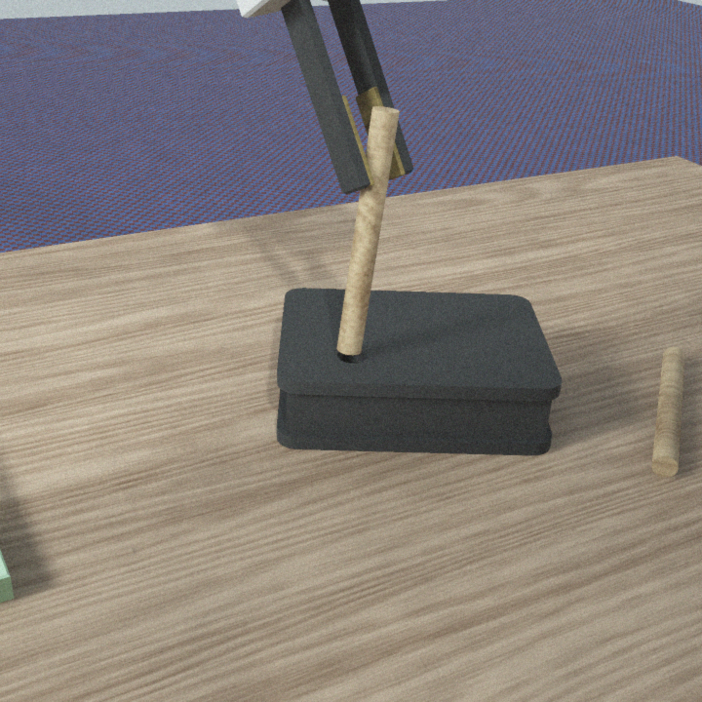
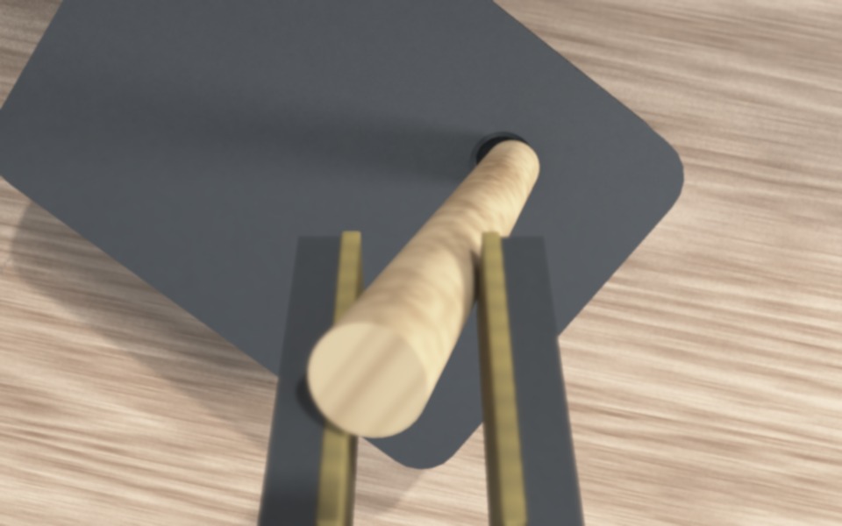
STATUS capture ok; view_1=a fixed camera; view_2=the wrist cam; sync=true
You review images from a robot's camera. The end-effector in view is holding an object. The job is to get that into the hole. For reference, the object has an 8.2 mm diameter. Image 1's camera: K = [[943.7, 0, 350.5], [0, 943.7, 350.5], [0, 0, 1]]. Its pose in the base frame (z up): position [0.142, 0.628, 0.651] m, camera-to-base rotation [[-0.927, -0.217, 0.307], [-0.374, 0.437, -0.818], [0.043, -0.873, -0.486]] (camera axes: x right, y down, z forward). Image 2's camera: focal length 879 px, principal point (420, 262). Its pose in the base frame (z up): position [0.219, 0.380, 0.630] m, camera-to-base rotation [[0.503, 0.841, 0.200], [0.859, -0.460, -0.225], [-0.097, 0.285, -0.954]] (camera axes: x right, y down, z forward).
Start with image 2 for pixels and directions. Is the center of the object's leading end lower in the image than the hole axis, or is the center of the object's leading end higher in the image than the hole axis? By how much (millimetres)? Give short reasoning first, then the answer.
Leading end at (511, 167), hole at (502, 164)
Gap along the axis ≈ 2.8 mm
Pushed straight in, it lands at (511, 164)
Its miss has a component of 0.2 px toward the top of the picture
Scale that way ≈ 6.38 px/mm
Offset = 0.2 / 6.38 = 0.0 mm
Answer: 0.0 mm
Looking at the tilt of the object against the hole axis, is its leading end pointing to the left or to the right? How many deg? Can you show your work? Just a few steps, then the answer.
Leading end at (511, 167)
50 mm back along its center line: (451, 257)
If it were straight, that would be at (512, 260)
The difference has a component of 61.3 px to the left
At about 10.2 px/mm, that's 61.3 / 10.2 = 6.0 mm
Its tail end leans asin(6.0 / 50) = 7° that way, so its leading end points to the right
Answer: right, 7 degrees
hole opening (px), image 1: (352, 355)
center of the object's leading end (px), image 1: (349, 349)
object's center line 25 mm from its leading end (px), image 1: (359, 280)
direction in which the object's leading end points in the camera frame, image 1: [-0.14, 0.90, 0.42]
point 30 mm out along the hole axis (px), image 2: (499, 207)
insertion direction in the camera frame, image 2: [0.10, -0.28, 0.95]
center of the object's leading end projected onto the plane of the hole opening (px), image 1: (348, 357)
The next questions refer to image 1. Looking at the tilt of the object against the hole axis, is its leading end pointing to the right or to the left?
left
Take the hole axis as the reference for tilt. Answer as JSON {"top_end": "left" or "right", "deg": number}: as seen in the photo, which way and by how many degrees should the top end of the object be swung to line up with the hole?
{"top_end": "left", "deg": 5}
